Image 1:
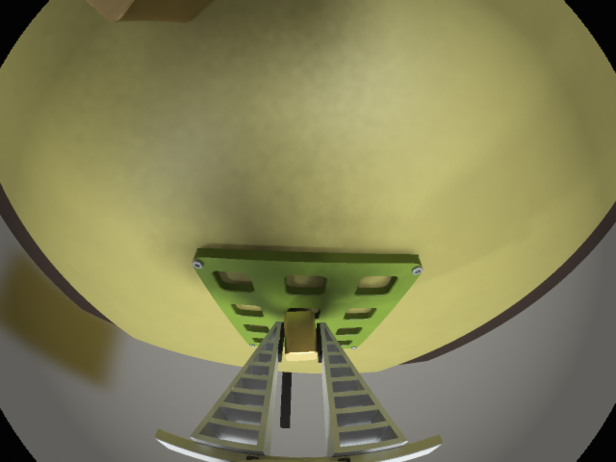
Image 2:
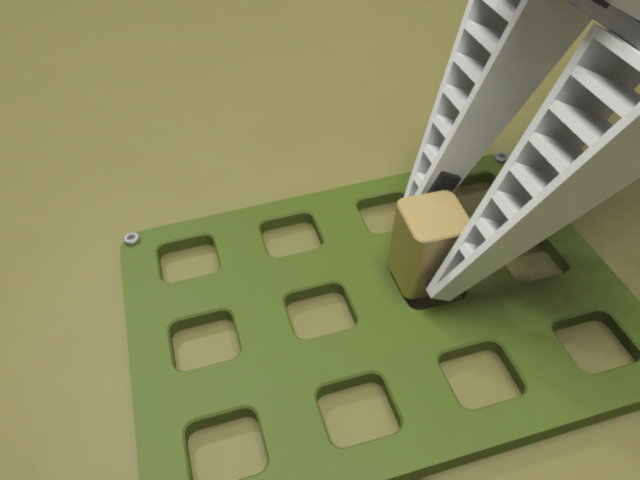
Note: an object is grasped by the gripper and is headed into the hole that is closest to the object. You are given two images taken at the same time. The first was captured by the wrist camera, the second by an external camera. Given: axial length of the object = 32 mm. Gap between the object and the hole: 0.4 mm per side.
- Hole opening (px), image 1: (303, 314)
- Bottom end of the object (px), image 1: (299, 317)
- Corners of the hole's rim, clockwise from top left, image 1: (287, 308), (320, 309), (317, 320), (289, 319)
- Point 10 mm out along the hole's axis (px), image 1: (303, 326)
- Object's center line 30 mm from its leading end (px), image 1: (301, 354)
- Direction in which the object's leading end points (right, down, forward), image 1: [-0.07, -0.70, 0.71]
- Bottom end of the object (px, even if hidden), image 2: (421, 273)
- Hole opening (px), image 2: (428, 281)
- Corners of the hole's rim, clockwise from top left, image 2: (389, 267), (444, 254), (470, 295), (412, 310)
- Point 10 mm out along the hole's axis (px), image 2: (430, 263)
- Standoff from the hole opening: 1 mm
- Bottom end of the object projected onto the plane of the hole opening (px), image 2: (421, 275)
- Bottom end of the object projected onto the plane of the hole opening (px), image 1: (299, 315)

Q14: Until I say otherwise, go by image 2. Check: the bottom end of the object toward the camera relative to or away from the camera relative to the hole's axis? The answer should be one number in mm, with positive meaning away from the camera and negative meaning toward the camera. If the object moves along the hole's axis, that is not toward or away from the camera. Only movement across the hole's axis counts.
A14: 2

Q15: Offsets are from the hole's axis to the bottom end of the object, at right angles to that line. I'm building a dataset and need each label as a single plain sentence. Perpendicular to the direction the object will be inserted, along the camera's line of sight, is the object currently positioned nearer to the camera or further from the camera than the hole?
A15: It is positioned further from the camera.

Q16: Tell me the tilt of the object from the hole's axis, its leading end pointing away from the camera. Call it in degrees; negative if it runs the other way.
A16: 3

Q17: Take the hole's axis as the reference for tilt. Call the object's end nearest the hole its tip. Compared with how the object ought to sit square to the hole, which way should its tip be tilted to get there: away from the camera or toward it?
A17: Toward it

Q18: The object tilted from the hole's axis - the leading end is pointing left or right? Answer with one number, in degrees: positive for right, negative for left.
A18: -5

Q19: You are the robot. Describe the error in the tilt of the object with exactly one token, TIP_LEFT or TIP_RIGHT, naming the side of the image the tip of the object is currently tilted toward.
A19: TIP_LEFT

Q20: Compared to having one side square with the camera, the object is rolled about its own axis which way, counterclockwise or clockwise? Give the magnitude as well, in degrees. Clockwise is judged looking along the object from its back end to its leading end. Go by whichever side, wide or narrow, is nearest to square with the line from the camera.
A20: Counterclockwise, 33 degrees

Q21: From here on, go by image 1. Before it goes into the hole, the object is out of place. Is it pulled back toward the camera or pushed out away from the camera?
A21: Pushed out

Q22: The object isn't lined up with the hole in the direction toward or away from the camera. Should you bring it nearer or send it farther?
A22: Nearer

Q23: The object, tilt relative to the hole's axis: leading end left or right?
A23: Left
